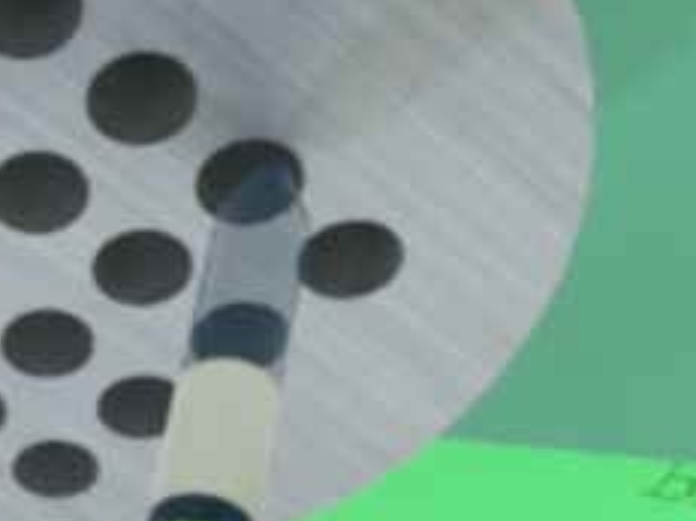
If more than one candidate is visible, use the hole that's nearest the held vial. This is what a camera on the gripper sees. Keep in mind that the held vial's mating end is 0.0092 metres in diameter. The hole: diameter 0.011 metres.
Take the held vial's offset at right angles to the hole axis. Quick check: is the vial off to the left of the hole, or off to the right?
It's off to the right.

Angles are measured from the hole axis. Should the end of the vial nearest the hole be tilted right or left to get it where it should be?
left

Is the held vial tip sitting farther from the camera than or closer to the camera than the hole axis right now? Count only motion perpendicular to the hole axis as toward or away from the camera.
Closer

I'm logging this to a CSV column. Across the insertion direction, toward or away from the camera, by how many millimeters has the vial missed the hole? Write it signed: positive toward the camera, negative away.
1.7

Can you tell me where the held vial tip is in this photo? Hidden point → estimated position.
(273, 169)

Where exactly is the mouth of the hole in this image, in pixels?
(249, 183)

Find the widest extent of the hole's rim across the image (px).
112

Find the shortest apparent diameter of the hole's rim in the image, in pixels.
86

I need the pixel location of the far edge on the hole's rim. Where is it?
(251, 225)

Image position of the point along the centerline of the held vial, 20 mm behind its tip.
(245, 308)

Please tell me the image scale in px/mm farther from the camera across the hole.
7.9

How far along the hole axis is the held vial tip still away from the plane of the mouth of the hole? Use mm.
0.3 mm

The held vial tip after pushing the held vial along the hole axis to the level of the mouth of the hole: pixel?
(273, 167)
